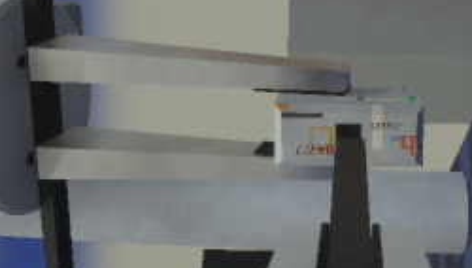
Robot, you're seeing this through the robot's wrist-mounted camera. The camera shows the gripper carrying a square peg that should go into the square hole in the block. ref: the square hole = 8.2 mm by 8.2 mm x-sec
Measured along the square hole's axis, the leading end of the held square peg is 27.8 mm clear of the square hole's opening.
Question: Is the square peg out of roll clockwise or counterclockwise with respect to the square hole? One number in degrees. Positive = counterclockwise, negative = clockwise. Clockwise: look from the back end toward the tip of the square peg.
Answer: 0
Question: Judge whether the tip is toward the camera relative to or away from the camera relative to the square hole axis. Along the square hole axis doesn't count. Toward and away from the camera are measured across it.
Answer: Toward
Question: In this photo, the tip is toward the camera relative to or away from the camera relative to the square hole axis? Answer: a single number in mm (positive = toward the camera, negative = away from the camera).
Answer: 4.1
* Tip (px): (350, 152)
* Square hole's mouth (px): (348, 136)
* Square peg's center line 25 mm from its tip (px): (349, 186)
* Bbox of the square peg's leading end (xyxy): [335, 138, 365, 167]
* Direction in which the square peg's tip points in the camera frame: [0.01, -0.23, 0.97]
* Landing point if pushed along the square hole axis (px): (350, 123)
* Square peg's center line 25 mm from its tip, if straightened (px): (349, 186)
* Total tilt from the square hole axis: 0°
